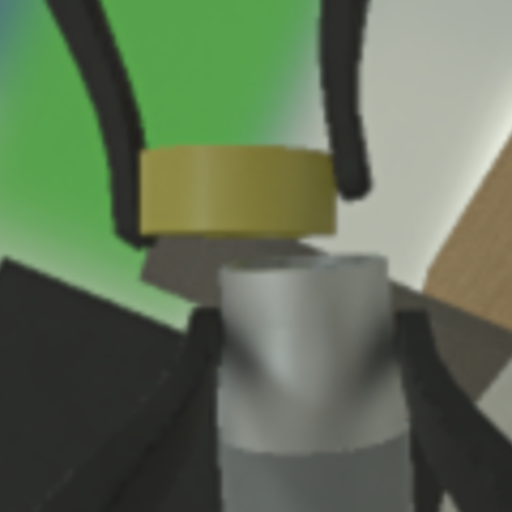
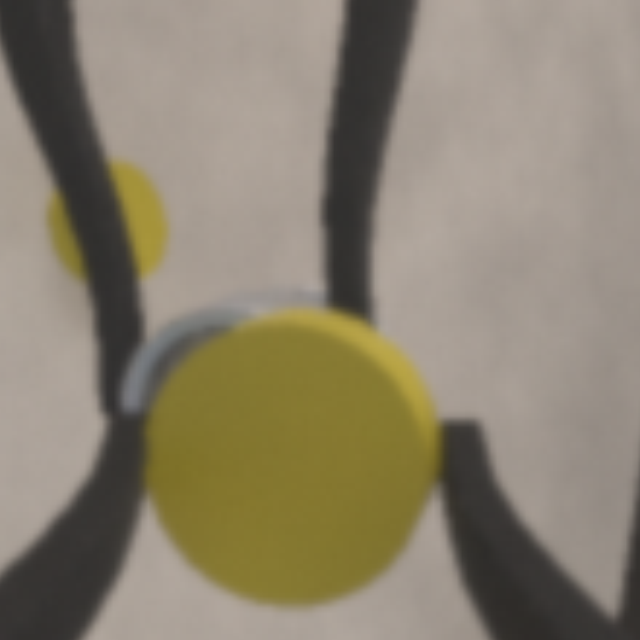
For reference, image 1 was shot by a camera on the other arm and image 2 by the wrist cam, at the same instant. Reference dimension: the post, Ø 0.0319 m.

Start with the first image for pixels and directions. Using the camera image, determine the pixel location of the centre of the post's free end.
(303, 260)
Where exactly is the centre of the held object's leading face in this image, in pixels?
(239, 235)
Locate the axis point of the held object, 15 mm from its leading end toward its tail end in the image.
(239, 158)
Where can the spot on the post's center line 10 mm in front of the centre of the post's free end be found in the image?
(300, 208)
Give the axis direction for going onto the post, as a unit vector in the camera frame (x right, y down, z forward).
[0.06, 1.00, 0.08]
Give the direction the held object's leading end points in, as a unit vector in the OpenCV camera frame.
[-0.01, 1.00, -0.01]
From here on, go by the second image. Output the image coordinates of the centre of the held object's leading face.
(306, 442)
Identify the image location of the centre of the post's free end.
(224, 413)
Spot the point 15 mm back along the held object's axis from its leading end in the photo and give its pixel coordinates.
(282, 466)
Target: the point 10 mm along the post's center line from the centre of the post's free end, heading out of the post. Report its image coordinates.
(208, 419)
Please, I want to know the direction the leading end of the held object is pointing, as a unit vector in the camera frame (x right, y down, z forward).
[0.22, -0.15, 0.96]
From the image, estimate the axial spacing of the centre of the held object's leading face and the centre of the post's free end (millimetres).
5 mm
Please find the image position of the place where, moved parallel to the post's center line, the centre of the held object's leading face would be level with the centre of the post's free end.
(312, 438)
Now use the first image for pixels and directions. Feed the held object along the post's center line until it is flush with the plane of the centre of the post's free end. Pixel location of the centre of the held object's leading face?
(240, 262)
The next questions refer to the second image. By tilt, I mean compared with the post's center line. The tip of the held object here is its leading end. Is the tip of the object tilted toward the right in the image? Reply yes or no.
yes
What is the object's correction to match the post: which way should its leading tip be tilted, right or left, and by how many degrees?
Left, 3 degrees
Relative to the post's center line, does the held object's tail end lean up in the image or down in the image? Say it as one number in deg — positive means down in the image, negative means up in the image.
6
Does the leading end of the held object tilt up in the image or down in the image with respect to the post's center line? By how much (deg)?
up, 6 degrees
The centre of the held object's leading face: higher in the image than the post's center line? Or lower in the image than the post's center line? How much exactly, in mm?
lower, 3 mm
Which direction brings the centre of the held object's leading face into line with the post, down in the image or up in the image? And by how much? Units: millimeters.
up, 3 mm
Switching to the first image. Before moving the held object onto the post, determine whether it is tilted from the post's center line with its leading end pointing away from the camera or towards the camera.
towards
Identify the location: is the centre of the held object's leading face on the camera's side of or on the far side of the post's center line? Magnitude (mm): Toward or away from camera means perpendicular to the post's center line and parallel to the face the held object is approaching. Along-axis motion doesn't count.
far side, 6 mm
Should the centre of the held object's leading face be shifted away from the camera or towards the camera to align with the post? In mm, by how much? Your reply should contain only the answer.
towards, 6 mm
